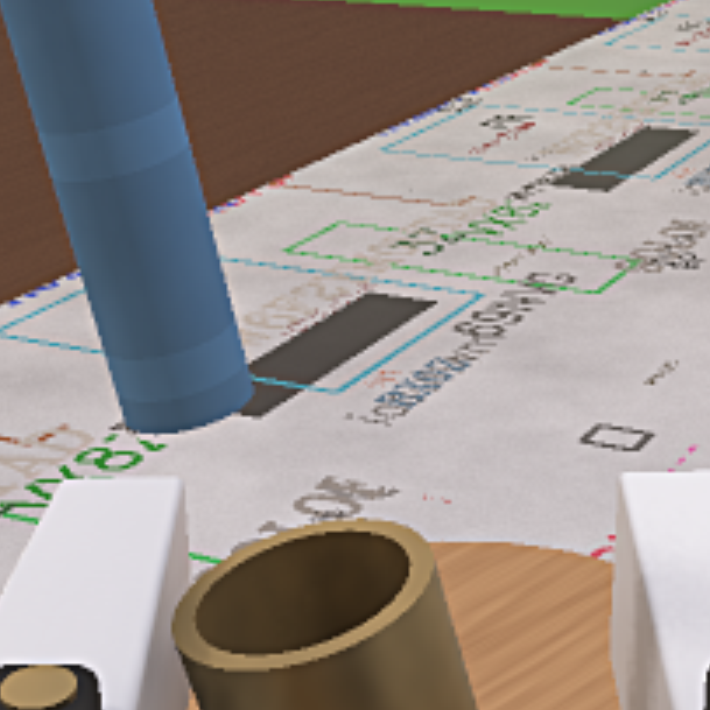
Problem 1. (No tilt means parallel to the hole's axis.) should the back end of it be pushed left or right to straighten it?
left
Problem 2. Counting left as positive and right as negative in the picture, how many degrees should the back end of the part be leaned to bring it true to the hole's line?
3°
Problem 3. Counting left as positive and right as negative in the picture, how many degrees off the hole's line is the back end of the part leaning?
-3°
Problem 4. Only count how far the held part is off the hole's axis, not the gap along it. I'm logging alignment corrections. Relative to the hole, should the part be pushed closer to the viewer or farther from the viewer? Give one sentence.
It should be pushed closer to the viewer.
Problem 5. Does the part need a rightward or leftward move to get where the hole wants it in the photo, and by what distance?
Rightward, 3.3 mm
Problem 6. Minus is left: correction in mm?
3.3 mm
